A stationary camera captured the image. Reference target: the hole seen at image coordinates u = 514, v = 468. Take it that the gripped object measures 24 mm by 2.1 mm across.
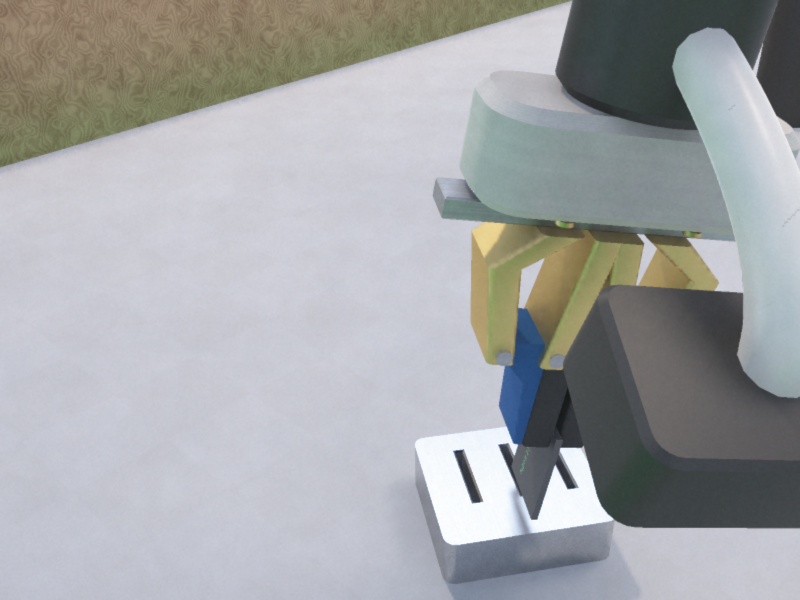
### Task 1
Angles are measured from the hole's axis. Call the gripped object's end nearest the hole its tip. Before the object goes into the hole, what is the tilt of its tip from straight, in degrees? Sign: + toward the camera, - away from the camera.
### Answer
+2.6°
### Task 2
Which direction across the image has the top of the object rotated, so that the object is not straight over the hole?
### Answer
Right
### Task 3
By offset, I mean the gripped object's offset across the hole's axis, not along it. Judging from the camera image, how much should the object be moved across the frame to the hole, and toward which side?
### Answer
3.8 mm toward the left
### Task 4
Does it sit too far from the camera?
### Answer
No.
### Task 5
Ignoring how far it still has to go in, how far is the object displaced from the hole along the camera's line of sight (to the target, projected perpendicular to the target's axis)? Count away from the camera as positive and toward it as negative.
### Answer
-15.7 mm
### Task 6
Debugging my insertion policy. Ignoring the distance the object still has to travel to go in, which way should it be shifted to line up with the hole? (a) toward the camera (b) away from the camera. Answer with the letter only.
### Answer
b
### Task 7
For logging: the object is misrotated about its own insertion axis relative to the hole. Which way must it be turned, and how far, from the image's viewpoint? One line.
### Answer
counterclockwise 2.6 degrees
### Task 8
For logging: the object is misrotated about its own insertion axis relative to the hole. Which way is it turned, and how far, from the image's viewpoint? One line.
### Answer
clockwise 2.6 degrees
